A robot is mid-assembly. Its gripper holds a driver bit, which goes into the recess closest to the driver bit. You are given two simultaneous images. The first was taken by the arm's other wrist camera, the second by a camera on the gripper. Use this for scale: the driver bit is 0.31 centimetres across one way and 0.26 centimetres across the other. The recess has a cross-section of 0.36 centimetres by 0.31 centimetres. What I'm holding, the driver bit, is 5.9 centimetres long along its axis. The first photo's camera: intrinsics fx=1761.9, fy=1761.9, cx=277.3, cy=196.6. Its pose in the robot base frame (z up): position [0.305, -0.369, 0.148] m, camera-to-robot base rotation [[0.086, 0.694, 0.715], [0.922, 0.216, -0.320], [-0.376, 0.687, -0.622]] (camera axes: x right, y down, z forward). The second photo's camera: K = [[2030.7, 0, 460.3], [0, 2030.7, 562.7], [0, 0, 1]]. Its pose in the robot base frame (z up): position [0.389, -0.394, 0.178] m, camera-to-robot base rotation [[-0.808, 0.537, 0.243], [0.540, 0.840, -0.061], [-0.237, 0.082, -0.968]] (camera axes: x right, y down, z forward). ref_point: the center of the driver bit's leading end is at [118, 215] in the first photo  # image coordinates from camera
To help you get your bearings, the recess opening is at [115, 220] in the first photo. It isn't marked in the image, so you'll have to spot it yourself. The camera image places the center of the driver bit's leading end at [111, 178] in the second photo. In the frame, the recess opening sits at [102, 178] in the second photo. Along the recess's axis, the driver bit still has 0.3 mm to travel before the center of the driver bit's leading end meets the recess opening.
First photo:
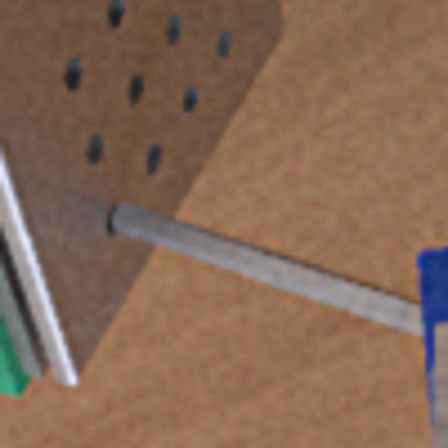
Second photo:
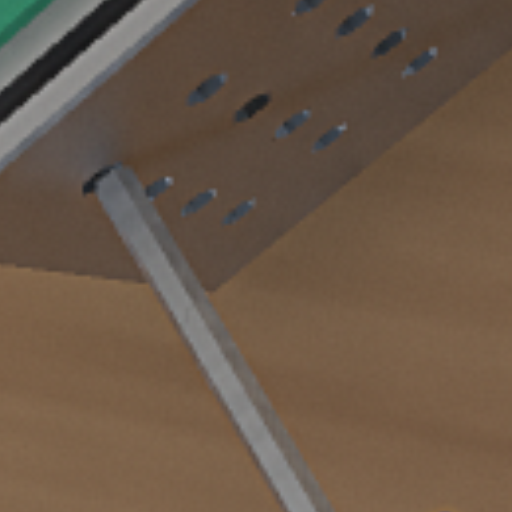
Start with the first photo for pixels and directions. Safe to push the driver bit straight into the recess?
Not yet. Tilt the driver bit's tail end 6 deg toward the top of the picture, pivoting on its tip. Roll it 3 deg anticlockwise, as seen from its tail end. Shift the driver bit 0.6 mm toward the bottom of the picture. Then slide it straight in.
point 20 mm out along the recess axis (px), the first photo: [303, 259]
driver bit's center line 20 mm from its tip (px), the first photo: [300, 277]
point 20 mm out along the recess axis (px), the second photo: [271, 415]
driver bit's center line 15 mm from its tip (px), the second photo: [220, 361]
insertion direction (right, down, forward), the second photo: [-0.58, -0.81, 0.07]
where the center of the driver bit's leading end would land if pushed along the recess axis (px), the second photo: [109, 174]
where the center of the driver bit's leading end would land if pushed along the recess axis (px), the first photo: [115, 215]
